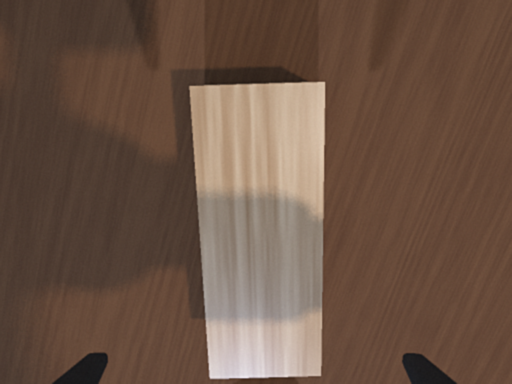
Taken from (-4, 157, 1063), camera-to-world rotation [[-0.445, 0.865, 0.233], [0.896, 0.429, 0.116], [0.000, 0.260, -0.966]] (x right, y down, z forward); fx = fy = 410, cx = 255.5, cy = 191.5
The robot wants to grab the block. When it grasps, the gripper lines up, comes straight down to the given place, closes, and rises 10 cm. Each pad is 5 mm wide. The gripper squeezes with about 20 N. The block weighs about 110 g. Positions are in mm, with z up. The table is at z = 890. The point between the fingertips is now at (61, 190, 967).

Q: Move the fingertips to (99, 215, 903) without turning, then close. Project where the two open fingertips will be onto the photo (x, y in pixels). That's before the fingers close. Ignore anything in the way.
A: (179, 352) and (356, 352)

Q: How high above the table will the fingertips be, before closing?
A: 13 mm

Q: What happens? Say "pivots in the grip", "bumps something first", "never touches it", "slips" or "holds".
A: never touches it

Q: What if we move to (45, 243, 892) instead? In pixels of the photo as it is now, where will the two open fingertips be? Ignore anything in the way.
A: (288, 268) and (464, 269)

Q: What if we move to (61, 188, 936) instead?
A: (134, 296) and (365, 296)

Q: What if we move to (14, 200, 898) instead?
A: (230, 170) and (424, 171)
